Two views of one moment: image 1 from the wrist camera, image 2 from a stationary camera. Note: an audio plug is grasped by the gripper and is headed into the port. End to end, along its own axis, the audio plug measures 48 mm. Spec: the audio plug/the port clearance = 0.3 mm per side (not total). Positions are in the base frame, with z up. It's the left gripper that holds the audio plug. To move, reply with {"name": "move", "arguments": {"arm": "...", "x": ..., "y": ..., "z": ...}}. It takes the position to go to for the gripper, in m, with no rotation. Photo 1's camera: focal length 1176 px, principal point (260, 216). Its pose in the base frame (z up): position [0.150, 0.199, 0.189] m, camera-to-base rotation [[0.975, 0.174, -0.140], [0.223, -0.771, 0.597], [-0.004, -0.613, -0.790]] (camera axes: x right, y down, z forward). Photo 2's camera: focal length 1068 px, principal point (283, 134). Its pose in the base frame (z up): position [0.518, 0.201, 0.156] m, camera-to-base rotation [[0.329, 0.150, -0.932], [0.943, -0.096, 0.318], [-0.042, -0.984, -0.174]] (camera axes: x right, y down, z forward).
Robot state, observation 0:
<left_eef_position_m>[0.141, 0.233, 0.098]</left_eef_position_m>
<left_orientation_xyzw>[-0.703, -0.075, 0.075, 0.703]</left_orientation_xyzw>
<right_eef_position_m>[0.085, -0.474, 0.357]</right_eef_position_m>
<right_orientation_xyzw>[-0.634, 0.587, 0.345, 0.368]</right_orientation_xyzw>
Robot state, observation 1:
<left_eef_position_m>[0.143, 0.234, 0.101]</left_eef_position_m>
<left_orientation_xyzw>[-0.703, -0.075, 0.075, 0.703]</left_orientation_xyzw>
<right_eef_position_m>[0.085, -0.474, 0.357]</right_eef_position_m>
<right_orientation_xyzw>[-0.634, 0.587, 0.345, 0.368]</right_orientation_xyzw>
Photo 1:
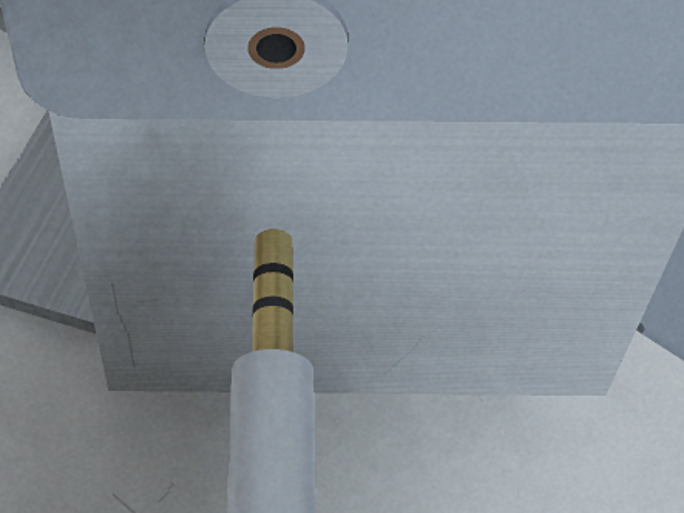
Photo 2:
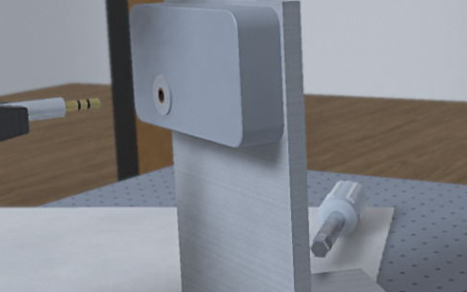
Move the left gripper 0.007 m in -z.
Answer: {"name": "move", "arguments": {"arm": "left", "x": 0.143, "y": 0.234, "z": 0.094}}

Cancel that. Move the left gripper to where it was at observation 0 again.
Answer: {"name": "move", "arguments": {"arm": "left", "x": 0.141, "y": 0.233, "z": 0.098}}

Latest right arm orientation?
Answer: [-0.634, 0.587, 0.345, 0.368]

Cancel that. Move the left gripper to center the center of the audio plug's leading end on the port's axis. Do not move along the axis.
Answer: {"name": "move", "arguments": {"arm": "left", "x": 0.143, "y": 0.234, "z": 0.101}}
